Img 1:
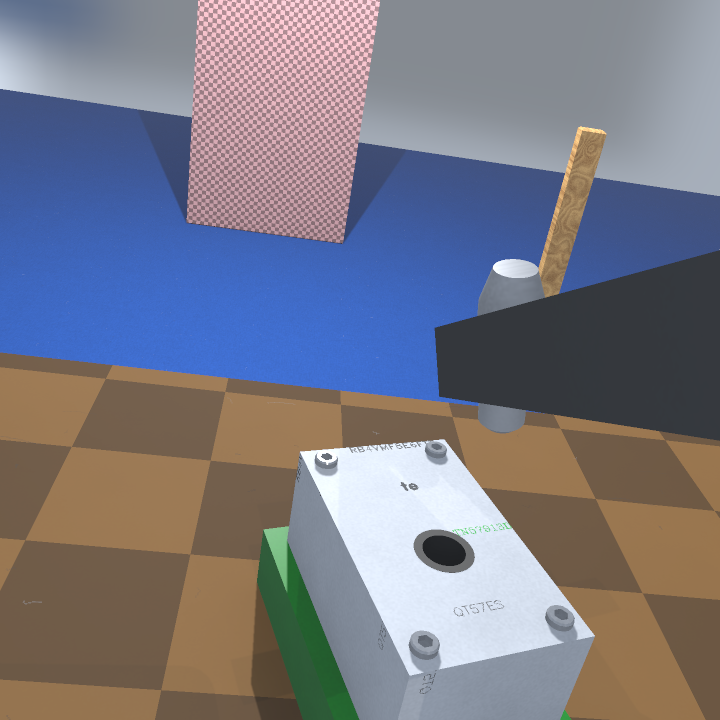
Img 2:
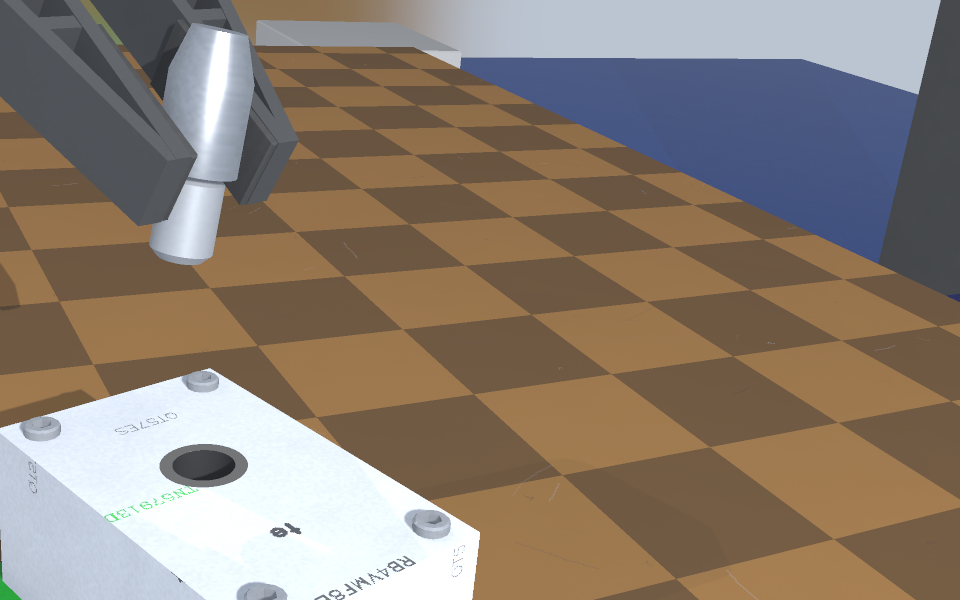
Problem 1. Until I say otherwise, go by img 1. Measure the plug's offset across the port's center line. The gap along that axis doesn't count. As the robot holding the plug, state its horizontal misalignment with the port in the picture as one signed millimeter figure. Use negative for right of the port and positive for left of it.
-4.4 mm

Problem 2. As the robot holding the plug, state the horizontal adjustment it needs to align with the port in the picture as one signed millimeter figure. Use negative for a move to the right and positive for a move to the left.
+4.4 mm

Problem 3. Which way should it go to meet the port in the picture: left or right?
Left

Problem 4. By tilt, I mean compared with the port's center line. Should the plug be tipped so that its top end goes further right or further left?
right

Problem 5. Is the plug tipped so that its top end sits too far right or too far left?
left

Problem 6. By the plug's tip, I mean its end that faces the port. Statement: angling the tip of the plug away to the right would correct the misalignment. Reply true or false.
false

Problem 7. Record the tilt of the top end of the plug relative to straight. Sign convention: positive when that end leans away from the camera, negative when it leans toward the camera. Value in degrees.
-7°
